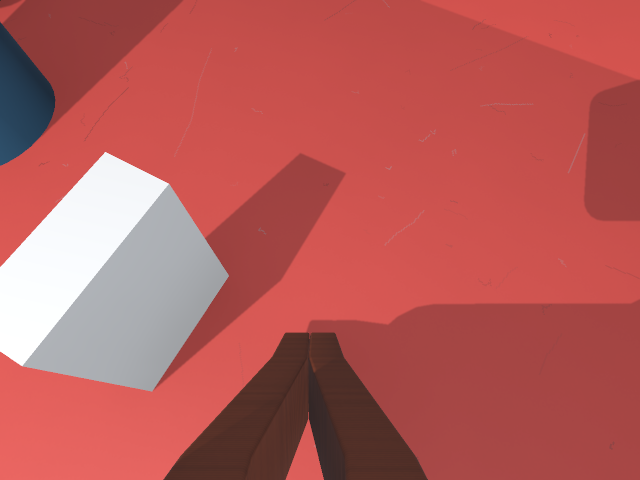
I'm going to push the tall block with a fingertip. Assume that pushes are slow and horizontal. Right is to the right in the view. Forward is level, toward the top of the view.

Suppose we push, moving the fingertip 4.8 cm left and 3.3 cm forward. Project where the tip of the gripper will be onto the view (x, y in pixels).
(178, 268)

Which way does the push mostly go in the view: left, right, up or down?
left

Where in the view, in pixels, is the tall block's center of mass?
(132, 291)

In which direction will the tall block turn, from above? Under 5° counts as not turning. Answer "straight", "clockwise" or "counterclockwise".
counterclockwise

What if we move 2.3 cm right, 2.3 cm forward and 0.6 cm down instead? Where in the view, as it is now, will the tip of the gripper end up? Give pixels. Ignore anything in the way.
(375, 298)
